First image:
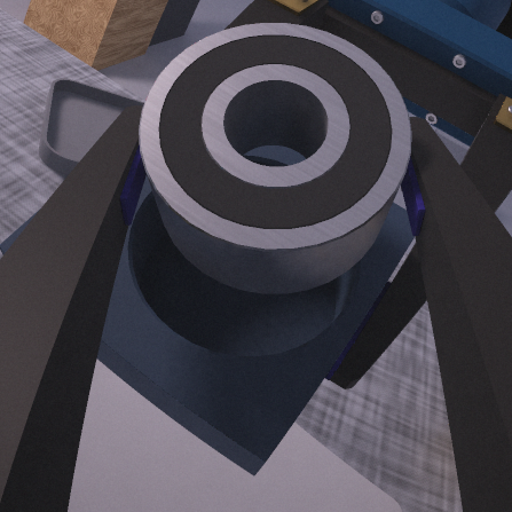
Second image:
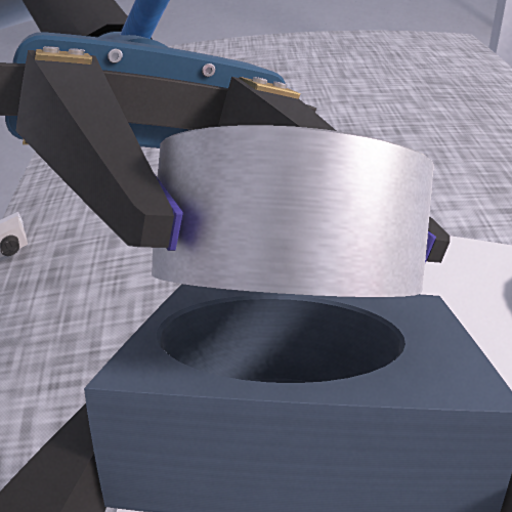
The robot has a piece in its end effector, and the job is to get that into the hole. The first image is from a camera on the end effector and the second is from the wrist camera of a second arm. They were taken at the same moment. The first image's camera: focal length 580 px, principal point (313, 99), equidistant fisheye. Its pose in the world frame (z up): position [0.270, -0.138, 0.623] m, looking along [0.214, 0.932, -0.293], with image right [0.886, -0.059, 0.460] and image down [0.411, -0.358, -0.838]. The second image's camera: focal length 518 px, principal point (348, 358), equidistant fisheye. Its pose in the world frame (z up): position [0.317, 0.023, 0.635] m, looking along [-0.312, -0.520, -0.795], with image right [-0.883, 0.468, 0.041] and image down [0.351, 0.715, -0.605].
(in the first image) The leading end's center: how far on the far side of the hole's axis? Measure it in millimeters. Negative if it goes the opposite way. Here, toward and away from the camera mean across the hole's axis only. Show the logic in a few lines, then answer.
The first image: leading end at (273, 182), hole at (246, 247)
The second image: leading end at (287, 278), hole at (281, 329)
Let g be the gap along the axis, d the offset away from the first image's camera, and s the offset to the right in the first image
s ≈ 2.9 mm
In the first image it looks 13.6 mm out along the axis: 0.49 g + 0.87 d - 0.02 s = 13.6
In the second image it looks 8.7 mm out along the axis: 0.94 g - 0.31 d - 0.13 s = 8.7
Solving: g = 12.5 mm, d = 8.7 mm
Answer: +8.7

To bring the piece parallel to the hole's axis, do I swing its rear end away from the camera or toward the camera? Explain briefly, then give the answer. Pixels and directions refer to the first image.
Leading end at (273, 182)
20 mm back along its center line: (275, 126)
If it were straight, that would be at (287, 115)
The difference has a component of 12.3 px toward the camera
At about 4.33 px/mm, that's 12.3 / 4.33 = 2.8 mm
Its rear end leans asin(2.8 / 20) = 8° that way, so its leading end points away from the camera
Answer: away

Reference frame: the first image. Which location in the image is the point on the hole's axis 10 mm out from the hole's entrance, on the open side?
(250, 222)

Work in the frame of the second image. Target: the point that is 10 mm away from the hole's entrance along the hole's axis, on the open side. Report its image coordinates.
(283, 279)

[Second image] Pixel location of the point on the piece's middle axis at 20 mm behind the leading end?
(296, 163)

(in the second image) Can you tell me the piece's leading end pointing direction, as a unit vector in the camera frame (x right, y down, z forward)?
[-0.08, 0.97, 0.22]

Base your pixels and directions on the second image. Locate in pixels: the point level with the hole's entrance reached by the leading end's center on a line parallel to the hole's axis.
(284, 346)

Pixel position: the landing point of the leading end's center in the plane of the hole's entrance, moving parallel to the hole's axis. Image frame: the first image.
(266, 215)

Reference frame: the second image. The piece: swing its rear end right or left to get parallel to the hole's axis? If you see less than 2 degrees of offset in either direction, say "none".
none
